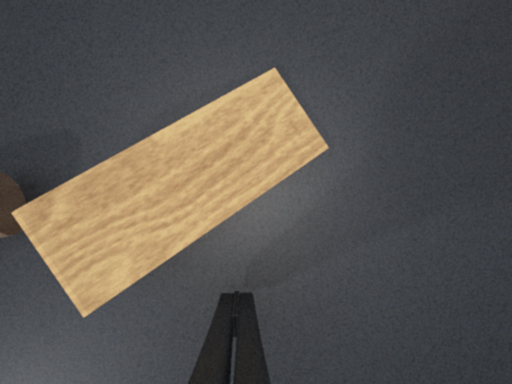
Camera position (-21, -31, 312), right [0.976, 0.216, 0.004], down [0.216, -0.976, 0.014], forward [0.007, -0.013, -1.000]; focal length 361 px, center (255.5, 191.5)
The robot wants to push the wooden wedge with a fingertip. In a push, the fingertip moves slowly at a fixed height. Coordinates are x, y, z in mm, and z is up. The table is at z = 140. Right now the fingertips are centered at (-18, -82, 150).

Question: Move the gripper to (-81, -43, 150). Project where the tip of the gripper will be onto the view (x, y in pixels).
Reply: (119, 185)

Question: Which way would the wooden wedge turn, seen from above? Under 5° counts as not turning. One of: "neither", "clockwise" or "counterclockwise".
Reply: clockwise
